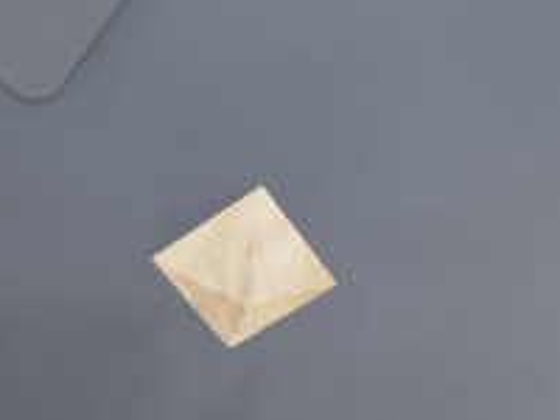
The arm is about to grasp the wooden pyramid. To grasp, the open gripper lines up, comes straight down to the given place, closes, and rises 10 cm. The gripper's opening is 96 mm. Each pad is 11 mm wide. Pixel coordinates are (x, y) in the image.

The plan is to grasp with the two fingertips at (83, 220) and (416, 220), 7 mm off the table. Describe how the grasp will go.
It slips out of the fingers as they lift.
